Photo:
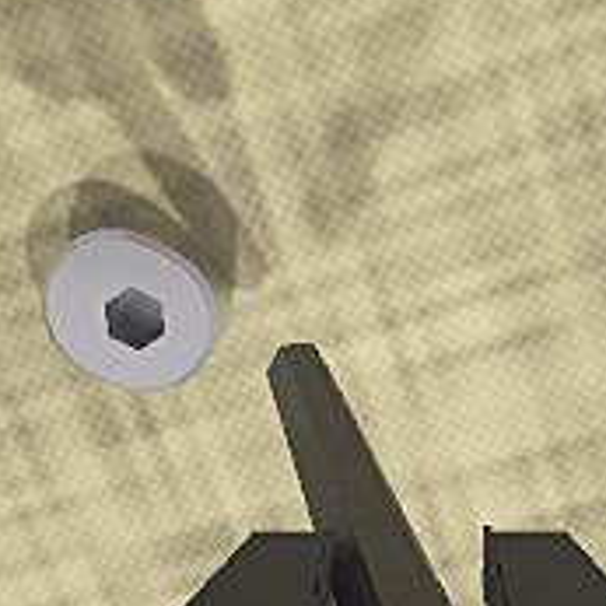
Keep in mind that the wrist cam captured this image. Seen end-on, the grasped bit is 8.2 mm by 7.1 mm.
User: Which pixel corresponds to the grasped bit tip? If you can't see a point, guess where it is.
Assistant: (297, 369)
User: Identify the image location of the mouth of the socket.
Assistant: (134, 319)
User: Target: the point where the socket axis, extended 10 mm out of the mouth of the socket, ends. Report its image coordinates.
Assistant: (115, 335)
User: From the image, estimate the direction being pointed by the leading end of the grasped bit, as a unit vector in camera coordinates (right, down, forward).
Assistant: [-0.21, -0.31, 0.93]
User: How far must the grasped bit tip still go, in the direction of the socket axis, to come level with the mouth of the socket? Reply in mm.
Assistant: 8.4 mm
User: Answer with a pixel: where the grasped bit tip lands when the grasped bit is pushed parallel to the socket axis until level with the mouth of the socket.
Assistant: (303, 354)
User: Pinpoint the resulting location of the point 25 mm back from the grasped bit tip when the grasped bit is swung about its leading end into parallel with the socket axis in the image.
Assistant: (274, 429)
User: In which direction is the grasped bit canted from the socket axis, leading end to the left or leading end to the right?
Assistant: Left
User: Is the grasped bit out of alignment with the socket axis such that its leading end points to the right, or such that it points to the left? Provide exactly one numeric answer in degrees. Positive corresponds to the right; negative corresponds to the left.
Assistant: -12
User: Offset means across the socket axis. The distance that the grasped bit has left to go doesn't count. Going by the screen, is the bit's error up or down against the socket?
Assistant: The error is down on the screen.
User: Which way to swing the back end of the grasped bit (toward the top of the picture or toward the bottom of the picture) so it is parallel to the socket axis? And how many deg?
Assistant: Up, 1°
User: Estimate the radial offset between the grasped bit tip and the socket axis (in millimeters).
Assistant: 23.1 mm
